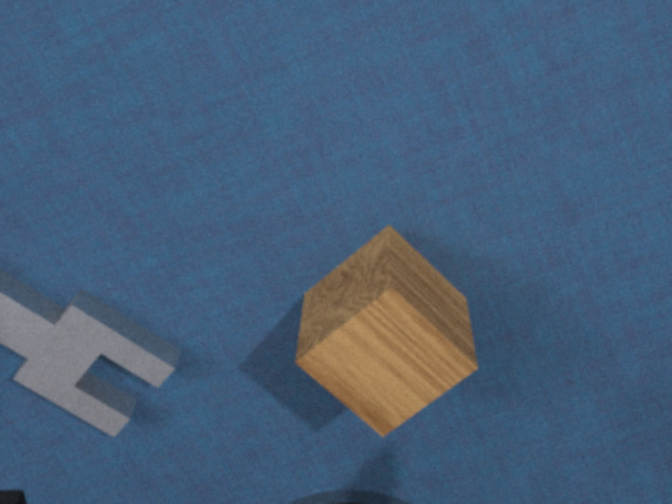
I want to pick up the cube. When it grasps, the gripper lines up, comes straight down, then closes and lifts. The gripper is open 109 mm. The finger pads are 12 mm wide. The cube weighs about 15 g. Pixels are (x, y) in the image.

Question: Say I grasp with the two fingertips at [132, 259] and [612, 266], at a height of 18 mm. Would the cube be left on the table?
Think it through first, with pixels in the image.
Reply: Way in: clear.
The fingers overlap it by 11 mm from their tips.
They meet a corner or a slope.
That's too steep for friction to hold.
Answer: Yes.
